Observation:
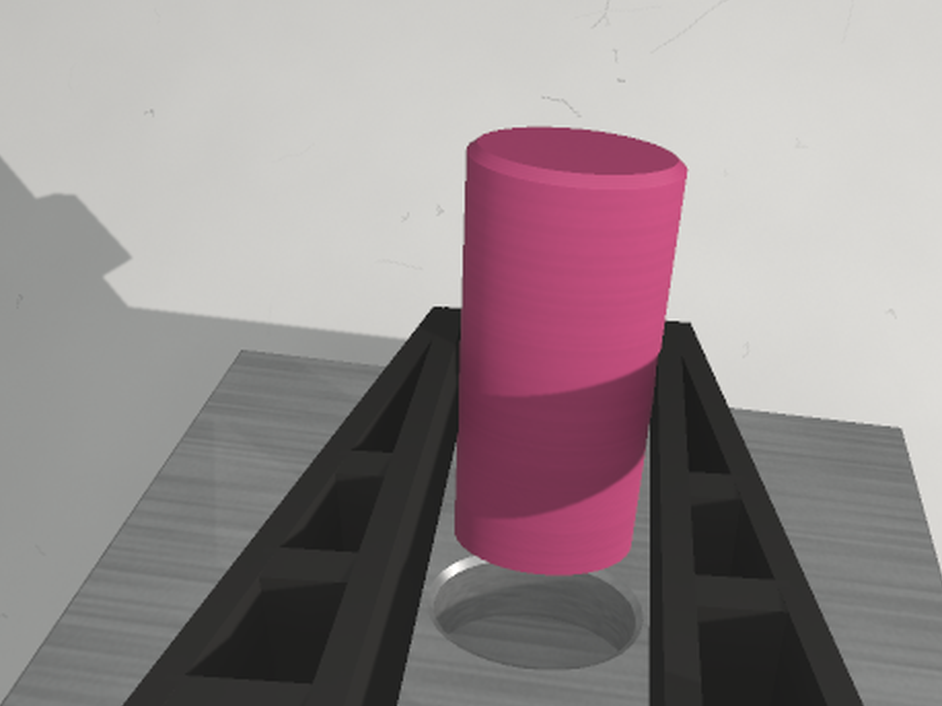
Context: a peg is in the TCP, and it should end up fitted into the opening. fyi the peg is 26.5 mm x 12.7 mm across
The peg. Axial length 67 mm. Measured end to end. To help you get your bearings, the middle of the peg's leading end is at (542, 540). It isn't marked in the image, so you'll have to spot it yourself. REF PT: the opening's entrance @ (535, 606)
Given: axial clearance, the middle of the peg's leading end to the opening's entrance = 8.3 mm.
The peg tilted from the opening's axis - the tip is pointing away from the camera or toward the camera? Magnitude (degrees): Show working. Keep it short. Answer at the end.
Tip at (542, 540)
50 mm back along its center line: (567, 268)
If it were straight, that would be at (558, 261)
The difference has a component of 7.0 px toward the camera
At about 4.71 px/mm, that's 7.0 / 4.71 = 1.5 mm
Its rear end leans asin(1.5 / 50) = 2° that way, so its tip points away from the camera
Answer: Away, 2°

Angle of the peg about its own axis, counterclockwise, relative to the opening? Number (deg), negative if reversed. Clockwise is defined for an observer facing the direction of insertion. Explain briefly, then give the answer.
Across its tip, its midline runs from (463, 532) to (620, 548)
Matched to the opening, that would run from (464, 528) to (620, 551)
So it's rolled about 3° counterclockwise
Answer: +3

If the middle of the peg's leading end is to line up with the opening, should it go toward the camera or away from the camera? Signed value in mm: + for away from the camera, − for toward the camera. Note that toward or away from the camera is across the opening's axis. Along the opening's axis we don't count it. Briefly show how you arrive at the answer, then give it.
Tip at (542, 540), opening at (535, 606)
Gap along the axis ≈ 8.3 mm
Pushed straight in, it lands at (540, 579)
Its miss has a component of 27.7 px away from the camera
Scale that way ≈ 6.18 px/mm
Offset = 27.7 / 6.18 = 4.5 mm
Answer: -4.5

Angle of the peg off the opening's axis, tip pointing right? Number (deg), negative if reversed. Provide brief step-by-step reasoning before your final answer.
Tip at (542, 540)
50 mm back along its center line: (567, 268)
If it were straight, that would be at (558, 261)
The difference has a component of 8.8 px right
At about 7.86 px/mm, that's 8.8 / 7.86 = 1.1 mm
Its rear end leans asin(1.1 / 50) = 1° that way, so its tip points left
Answer: -1
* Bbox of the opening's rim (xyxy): [433, 555, 635, 663]
